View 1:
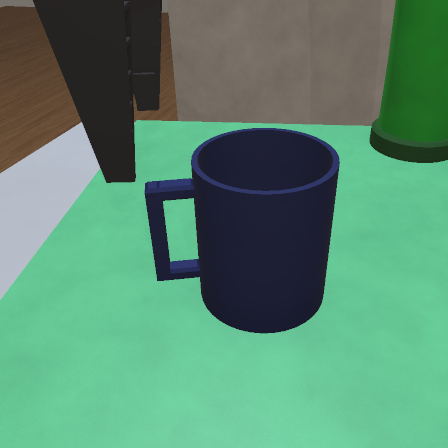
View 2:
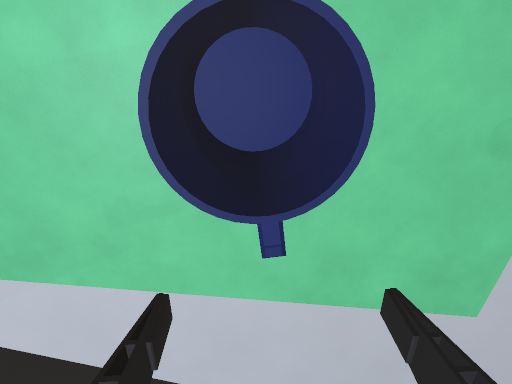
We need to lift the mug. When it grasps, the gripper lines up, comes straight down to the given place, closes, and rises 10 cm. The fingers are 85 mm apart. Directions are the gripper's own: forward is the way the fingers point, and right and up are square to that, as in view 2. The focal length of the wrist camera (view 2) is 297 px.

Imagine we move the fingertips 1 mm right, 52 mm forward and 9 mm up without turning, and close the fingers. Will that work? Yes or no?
Yes

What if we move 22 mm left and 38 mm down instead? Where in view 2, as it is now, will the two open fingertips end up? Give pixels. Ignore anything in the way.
[133, 370] and [321, 365]

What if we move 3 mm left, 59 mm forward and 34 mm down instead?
[195, 275] and [331, 272]
